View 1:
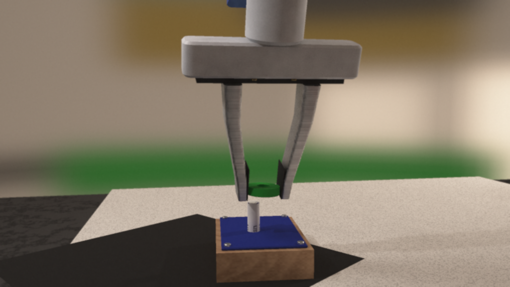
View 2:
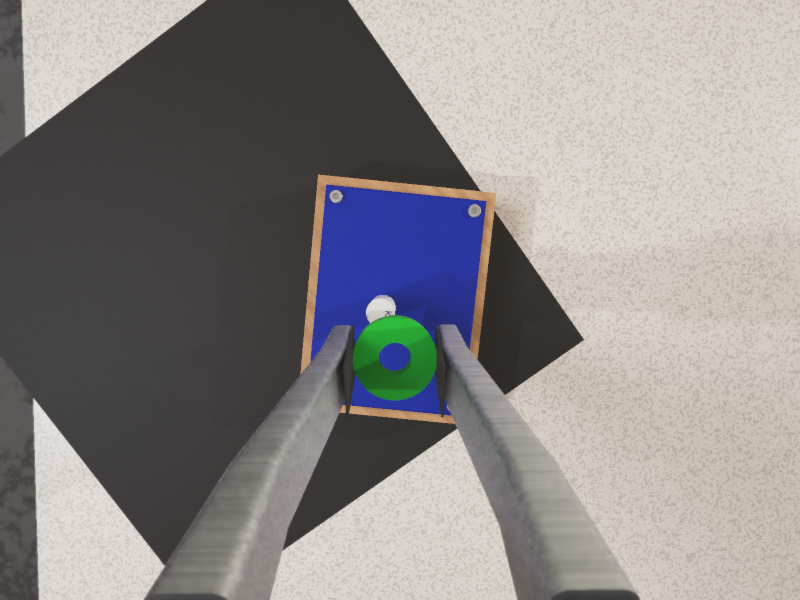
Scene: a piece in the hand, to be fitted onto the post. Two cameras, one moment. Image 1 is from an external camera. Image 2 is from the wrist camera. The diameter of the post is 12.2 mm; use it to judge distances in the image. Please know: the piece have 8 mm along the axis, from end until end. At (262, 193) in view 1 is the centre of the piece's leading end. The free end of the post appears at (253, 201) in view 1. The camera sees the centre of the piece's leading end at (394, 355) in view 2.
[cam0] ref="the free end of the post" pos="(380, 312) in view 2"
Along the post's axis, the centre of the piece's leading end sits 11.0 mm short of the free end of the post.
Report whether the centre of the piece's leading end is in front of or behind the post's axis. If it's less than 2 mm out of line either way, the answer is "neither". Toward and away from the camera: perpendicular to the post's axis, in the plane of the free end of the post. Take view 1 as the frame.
in front
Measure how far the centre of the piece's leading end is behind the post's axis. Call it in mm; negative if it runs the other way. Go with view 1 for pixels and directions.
-14.4
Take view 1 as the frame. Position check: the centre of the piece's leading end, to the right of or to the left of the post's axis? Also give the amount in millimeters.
9.0 mm right
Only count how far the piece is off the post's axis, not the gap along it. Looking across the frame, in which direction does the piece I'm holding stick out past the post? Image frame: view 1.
To the right.
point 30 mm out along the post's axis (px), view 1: (253, 171)
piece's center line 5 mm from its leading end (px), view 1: (262, 188)
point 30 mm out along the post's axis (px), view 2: (377, 320)
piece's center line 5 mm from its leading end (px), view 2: (394, 357)
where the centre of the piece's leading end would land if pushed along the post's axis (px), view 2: (394, 350)
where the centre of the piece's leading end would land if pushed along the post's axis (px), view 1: (262, 205)
